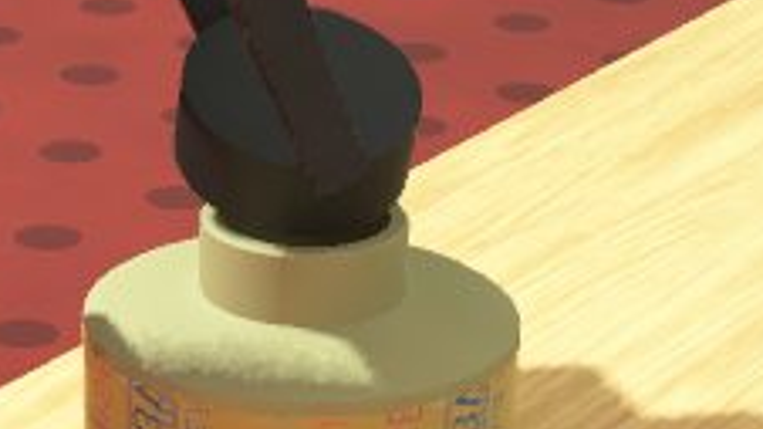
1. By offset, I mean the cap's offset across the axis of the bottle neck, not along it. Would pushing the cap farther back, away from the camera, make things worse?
Yes
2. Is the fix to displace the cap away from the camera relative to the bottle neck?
No
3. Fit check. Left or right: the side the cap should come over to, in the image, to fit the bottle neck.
Right
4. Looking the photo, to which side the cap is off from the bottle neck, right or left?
Left
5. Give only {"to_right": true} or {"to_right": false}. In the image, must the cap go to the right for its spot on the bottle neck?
{"to_right": true}
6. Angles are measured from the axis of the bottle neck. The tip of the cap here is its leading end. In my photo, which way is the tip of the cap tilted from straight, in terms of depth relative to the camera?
Away from the camera
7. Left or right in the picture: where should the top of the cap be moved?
Left
